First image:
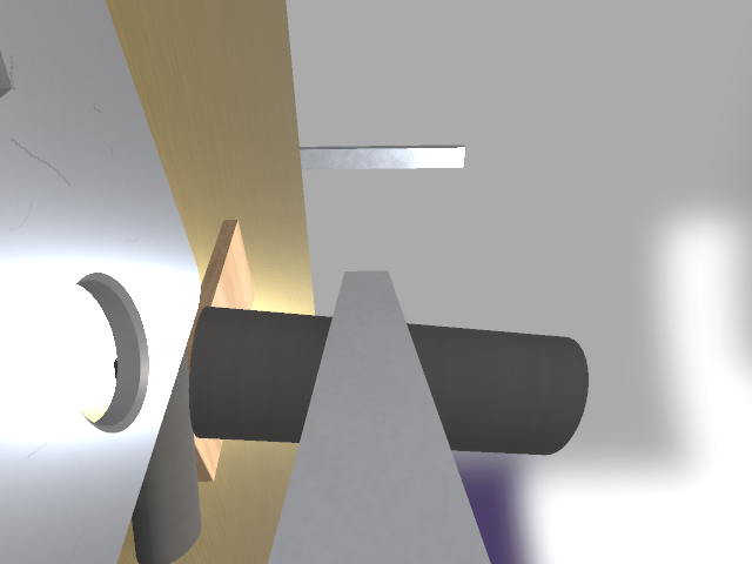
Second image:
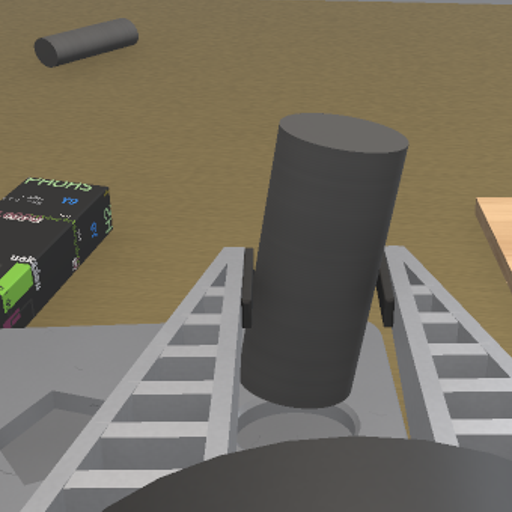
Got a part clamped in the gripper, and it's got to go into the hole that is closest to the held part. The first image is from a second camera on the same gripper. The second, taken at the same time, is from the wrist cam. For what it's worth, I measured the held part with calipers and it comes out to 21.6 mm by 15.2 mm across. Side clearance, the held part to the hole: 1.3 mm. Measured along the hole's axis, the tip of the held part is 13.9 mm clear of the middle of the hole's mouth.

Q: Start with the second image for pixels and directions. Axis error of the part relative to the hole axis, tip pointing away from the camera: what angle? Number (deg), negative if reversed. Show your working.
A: If it were straight, the part would be seen about 51° from end-on
It's seen about 52° from end-on
Its back end leans 52 - 51 = 1° away from the camera, so its tip points towards the camera
Answer: -1

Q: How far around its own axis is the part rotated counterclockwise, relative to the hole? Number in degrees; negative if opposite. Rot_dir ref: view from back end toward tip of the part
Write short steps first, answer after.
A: Across its tip, its midline runs from (238, 373) to (350, 387)
Matched to the hole, that would run from (238, 375) to (350, 385)
So it's rolled about 2° clockwise
Answer: -2

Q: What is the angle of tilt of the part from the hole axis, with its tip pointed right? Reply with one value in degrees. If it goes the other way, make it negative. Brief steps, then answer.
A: Tip at (294, 380)
50 mm back along its center line: (343, 138)
If it were straight, that would be at (295, 136)
The difference has a component of 48.1 px right
At about 6.09 px/mm, that's 48.1 / 6.09 = 7.9 mm
Its back end leans asin(7.9 / 50) = 9° that way, so its tip points left
Answer: -9

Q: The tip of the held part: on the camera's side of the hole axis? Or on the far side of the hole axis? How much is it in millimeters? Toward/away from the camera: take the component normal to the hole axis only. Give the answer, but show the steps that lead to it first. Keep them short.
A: The second image: tip at (294, 380), hole at (294, 424)
The first image: tip at (204, 373), hole at (112, 354)
Let g be the gap along the axis, d the offset away from the second image's camera, and s the offset to the right in the second image
s ≈ 0.1 mm
In the second image it looks 7.9 mm out along the axis: 0.74 g + 0.67 d = 7.9
In the first image it looks 2.8 mm across the axis (down is positive): -0.75 d + 0.66 s = 2.8
Solving: g = 14.0 mm, d = -3.6 mm
Answer: 3.6 mm to the camera's side
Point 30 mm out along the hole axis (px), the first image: (322, 350)
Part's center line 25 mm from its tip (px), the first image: (382, 385)
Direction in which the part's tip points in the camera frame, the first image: [-0.99, -0.09, -0.13]
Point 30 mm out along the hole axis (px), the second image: (294, 297)
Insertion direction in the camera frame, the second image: [0.00, 0.91, 0.41]
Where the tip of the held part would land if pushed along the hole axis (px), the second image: (294, 438)
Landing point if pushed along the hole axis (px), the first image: (102, 375)

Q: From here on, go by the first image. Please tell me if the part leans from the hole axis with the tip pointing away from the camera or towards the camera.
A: Towards

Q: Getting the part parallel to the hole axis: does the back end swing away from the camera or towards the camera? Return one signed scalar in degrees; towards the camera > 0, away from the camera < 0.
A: 7
